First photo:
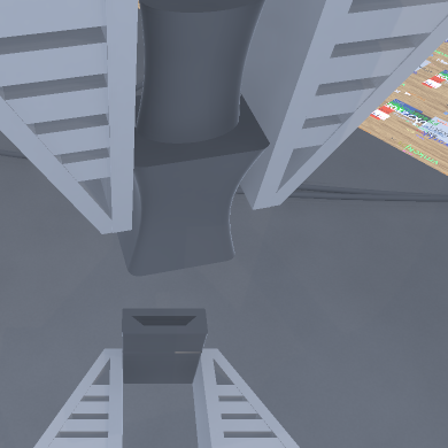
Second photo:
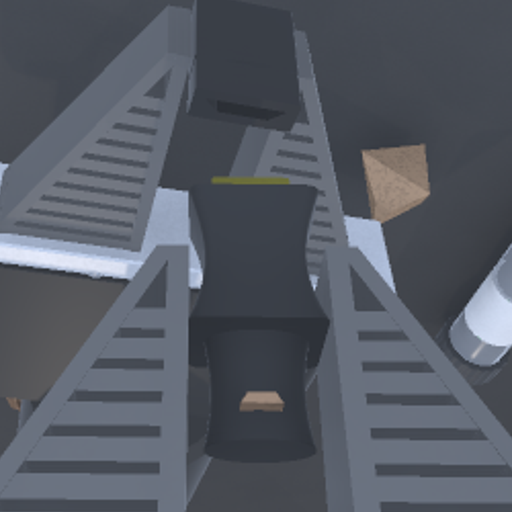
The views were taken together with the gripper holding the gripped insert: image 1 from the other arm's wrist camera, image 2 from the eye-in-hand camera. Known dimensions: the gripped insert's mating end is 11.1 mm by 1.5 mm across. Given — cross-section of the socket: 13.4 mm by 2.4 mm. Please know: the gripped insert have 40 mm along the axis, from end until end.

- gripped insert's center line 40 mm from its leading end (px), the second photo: [260, 448]
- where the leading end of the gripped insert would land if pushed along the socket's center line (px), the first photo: [163, 312]
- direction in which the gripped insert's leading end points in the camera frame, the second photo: [0.00, -0.81, 0.58]
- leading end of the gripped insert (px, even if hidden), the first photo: [169, 261]
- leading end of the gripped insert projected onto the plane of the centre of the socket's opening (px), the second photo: [247, 102]
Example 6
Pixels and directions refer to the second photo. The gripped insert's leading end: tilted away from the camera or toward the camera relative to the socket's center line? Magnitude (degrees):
toward, 1 deg
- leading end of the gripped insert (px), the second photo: [250, 180]
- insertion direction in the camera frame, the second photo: [0.00, -0.80, 0.59]
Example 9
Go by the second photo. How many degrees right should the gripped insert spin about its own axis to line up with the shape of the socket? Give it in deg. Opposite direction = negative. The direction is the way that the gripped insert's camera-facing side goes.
13
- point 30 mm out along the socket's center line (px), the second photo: [250, 268]
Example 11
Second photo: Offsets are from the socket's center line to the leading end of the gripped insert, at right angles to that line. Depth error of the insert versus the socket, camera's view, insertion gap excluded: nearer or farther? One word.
nearer
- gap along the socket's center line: 16.0 mm
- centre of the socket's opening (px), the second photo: [244, 110]
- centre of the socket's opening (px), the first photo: [164, 320]
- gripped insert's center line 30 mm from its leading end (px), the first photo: [191, 95]
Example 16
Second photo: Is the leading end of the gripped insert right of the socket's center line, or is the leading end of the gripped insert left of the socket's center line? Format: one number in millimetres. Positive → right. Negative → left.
0.5
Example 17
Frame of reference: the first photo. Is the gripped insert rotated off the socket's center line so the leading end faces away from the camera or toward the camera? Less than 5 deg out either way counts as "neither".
neither
